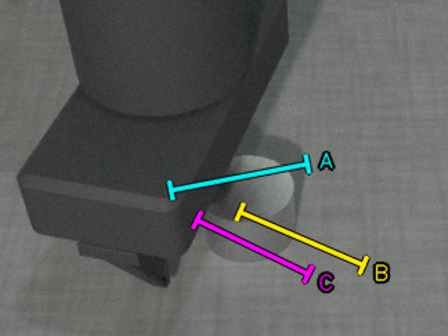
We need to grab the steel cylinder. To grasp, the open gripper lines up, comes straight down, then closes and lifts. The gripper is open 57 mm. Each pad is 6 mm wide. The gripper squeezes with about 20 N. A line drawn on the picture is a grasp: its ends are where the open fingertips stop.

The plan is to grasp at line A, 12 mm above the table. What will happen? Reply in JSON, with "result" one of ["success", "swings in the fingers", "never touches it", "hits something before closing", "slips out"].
{"result": "slips out"}
